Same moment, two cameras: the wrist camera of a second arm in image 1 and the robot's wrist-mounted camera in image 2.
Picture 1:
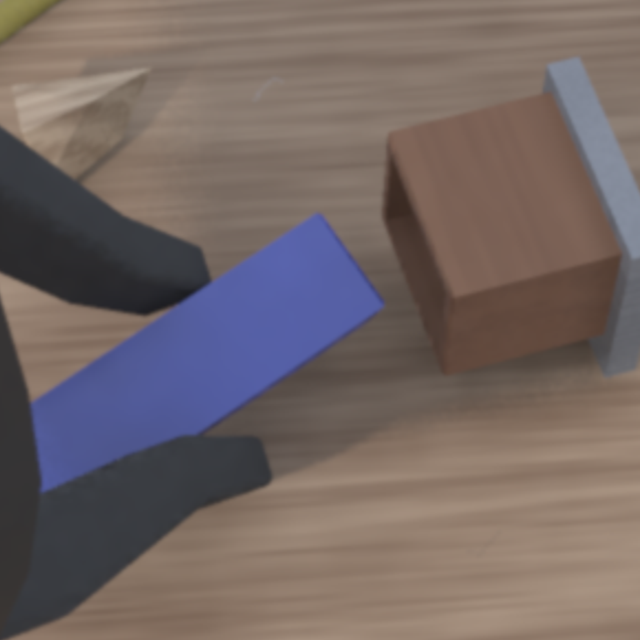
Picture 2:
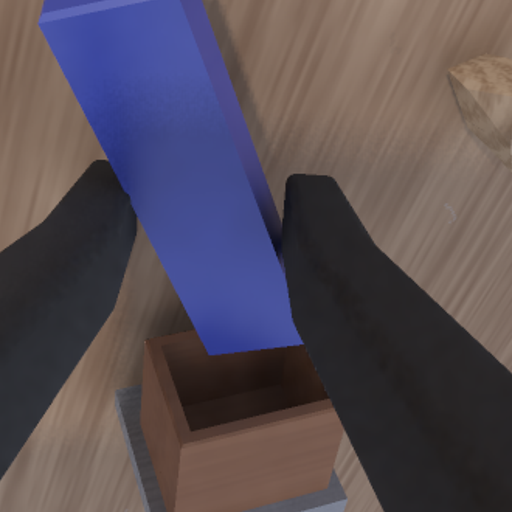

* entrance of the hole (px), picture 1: (414, 255)
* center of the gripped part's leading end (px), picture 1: (347, 265)
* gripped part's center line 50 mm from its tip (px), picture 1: (41, 470)
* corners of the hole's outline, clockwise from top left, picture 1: (390, 153), (445, 293), (438, 356), (385, 220)
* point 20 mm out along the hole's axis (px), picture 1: (271, 292)
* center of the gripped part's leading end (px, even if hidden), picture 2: (259, 327)
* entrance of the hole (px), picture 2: (245, 371)
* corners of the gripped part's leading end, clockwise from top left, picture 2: (216, 313), (304, 301), (306, 342), (214, 353)
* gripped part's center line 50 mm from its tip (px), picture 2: (158, 92)
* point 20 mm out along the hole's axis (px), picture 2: (259, 284)
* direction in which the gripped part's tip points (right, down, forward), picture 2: [0.28, 0.70, 0.66]
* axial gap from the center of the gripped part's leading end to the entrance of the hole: 8.9 mm
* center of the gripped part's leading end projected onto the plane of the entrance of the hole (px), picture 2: (253, 364)
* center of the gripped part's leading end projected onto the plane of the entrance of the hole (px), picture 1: (410, 248)
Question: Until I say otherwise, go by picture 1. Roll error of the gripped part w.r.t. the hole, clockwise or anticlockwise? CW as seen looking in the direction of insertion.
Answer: clockwise
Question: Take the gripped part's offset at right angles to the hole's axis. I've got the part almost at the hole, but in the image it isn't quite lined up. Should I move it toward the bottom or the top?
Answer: bottom
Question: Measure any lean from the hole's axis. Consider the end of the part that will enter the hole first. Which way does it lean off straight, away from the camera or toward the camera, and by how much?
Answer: Away from the camera, 10°
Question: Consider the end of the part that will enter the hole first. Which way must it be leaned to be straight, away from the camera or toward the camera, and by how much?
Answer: Toward the camera, 10°
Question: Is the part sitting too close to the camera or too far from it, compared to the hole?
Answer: Too far
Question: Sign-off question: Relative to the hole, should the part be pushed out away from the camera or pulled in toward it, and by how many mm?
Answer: In toward the camera, 1.7 mm
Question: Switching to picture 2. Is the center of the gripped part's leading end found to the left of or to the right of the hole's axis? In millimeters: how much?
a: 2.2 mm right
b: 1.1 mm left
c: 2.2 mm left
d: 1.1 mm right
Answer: d
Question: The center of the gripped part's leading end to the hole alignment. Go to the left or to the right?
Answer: left
